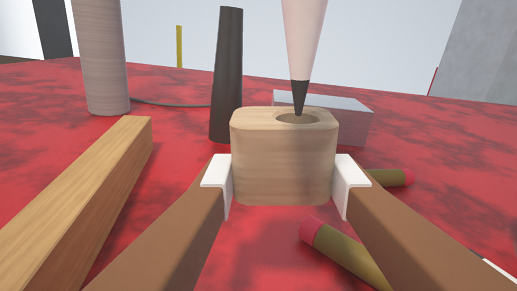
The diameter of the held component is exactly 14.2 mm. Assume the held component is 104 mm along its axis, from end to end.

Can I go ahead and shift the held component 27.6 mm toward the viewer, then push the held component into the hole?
Not yet. That move goes the wrong way. Shift the held component 27.6 mm away from the viewer. Then push it straight in.
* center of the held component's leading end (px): (298, 115)
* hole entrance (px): (297, 115)
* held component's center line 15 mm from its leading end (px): (302, 44)
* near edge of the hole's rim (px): (297, 122)
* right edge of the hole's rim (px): (320, 116)
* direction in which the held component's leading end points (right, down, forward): [0.00, 0.92, 0.39]
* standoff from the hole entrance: 8.4 mm
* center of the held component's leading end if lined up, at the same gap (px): (299, 90)
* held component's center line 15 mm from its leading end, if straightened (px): (302, 44)
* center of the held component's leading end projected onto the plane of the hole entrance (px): (296, 149)
